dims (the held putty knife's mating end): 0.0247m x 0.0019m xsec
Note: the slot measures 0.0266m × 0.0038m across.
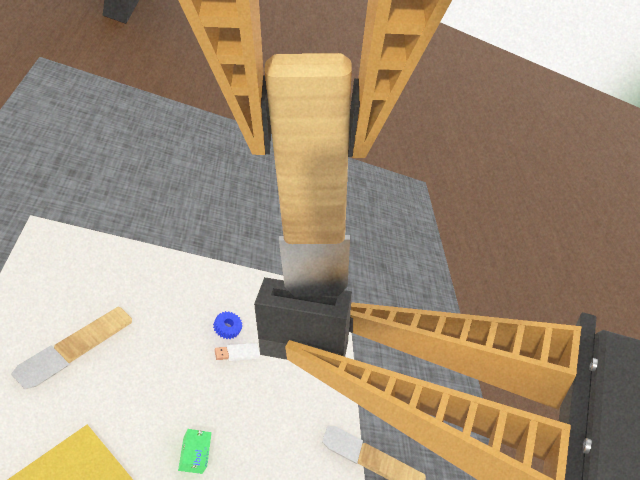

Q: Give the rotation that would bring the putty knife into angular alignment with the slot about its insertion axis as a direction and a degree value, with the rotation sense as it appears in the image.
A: clockwise 11.8 deg
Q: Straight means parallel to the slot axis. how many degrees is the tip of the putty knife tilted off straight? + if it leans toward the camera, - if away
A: -9.3°
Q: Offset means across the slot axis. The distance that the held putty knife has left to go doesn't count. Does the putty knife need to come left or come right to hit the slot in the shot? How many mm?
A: Left, 5.2 mm
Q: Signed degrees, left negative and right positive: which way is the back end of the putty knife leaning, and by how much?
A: -1.5°
